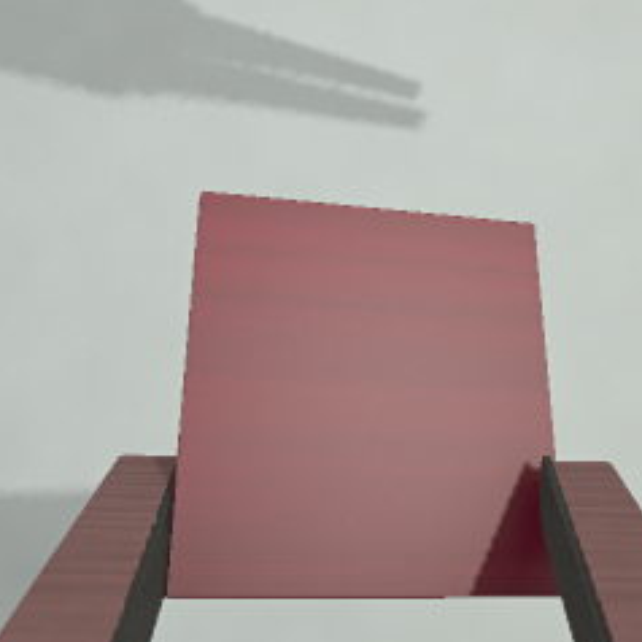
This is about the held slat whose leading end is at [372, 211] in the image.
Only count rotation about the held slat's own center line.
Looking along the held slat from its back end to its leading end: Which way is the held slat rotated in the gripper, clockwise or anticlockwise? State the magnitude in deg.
clockwise, 14.9°

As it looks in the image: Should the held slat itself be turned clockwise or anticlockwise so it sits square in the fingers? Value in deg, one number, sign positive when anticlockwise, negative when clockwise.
+14.9

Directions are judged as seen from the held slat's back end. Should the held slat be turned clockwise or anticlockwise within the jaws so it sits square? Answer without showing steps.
anticlockwise

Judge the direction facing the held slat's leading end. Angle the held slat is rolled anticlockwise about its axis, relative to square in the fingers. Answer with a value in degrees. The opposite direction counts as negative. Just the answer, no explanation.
+14.9

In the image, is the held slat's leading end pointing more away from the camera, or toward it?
away
